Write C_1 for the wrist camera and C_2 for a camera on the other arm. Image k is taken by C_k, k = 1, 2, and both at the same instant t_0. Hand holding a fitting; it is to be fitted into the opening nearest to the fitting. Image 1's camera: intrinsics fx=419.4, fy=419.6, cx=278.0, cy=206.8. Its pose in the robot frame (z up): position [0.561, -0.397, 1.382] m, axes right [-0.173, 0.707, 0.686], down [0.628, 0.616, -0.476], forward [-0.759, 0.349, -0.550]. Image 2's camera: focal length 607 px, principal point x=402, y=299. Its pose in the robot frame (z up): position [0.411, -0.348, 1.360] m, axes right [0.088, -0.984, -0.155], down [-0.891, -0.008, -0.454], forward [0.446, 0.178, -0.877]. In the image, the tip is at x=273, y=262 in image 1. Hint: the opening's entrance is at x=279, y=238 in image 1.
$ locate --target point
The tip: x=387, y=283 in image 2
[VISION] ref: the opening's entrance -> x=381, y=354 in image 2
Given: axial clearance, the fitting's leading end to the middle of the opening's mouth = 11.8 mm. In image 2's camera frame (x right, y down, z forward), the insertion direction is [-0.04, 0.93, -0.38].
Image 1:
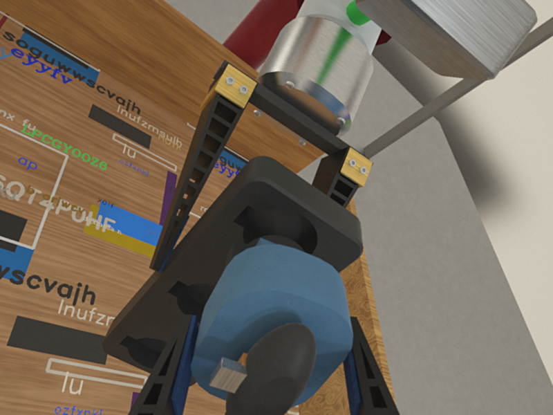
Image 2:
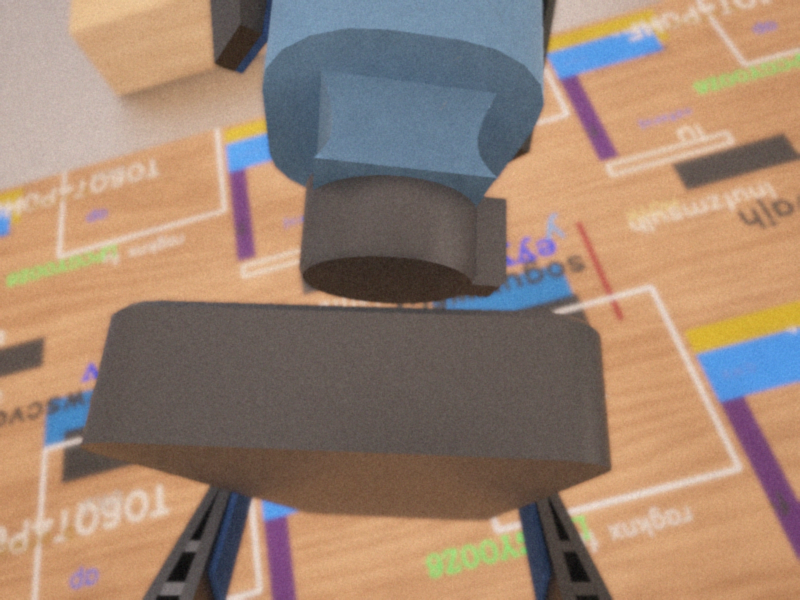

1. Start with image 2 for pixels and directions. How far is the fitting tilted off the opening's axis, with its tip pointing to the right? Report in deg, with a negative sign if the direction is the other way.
1
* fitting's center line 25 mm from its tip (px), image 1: x=271, y=309
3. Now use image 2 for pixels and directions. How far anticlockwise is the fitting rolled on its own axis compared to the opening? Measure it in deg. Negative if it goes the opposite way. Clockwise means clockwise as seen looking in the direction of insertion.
11
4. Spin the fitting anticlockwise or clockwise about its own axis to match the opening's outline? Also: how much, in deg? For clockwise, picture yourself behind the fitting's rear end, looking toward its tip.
clockwise, 11°
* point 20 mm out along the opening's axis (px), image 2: x=388, y=227
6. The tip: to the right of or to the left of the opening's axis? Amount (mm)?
right, 0.3 mm
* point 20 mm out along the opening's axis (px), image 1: x=275, y=274
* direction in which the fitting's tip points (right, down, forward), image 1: [0.01, -0.52, 0.85]
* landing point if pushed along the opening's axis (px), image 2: x=382, y=359
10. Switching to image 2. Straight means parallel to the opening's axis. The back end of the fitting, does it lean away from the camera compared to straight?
No
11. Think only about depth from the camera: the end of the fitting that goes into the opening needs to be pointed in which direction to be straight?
Toward the camera
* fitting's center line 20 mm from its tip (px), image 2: x=393, y=161
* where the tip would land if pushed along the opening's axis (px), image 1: x=276, y=241
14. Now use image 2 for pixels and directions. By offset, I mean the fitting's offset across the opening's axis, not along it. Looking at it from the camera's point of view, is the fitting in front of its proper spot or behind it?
behind
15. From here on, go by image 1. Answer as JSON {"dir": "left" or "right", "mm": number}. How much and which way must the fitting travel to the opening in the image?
{"dir": "right", "mm": 1.3}
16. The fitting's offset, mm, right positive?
-1.3 mm
